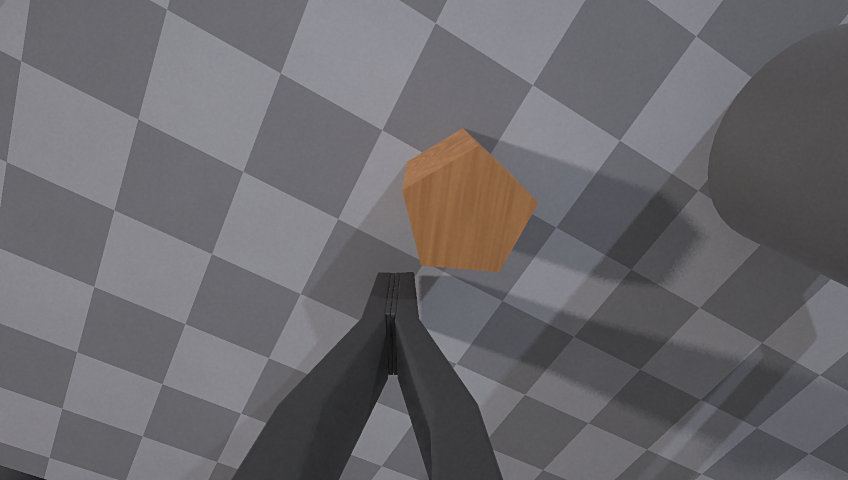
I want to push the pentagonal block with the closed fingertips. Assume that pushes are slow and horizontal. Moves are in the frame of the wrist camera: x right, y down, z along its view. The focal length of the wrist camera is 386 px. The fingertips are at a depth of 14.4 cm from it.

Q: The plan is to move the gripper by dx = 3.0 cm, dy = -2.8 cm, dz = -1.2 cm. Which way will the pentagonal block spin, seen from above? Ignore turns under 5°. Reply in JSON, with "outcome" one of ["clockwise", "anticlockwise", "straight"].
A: {"outcome": "anticlockwise"}
